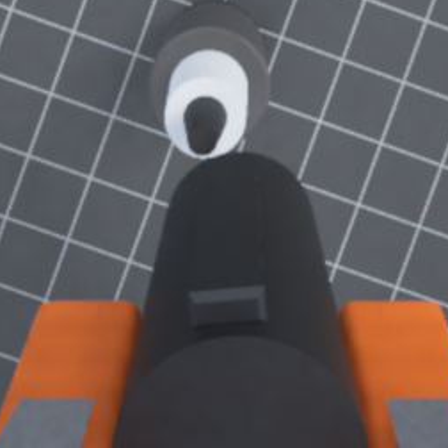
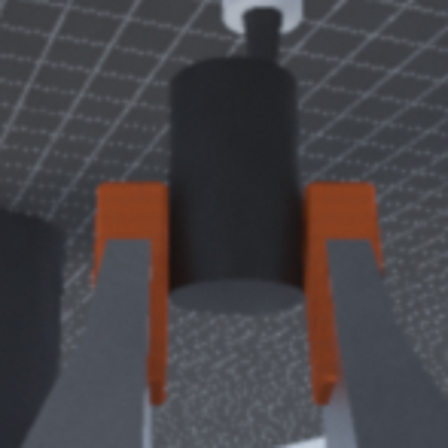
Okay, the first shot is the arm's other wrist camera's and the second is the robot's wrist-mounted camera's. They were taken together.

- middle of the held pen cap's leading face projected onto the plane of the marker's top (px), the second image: (232, 43)
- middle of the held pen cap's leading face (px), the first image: (240, 224)
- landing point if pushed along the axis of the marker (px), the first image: (239, 197)
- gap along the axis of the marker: 0.7 cm
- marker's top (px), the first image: (202, 141)
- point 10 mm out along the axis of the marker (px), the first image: (198, 176)
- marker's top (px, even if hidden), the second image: (263, 68)
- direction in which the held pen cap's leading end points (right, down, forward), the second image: [0.00, -0.95, 0.31]
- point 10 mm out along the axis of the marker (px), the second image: (263, 130)
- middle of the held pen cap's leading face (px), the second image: (232, 85)

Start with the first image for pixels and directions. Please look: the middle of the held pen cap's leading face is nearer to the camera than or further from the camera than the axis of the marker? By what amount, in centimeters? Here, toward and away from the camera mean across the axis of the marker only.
0.7 cm further

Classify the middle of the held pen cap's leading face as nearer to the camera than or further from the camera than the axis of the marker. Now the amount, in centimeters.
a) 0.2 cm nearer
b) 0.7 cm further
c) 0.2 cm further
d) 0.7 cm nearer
b
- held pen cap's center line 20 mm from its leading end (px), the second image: (234, 222)
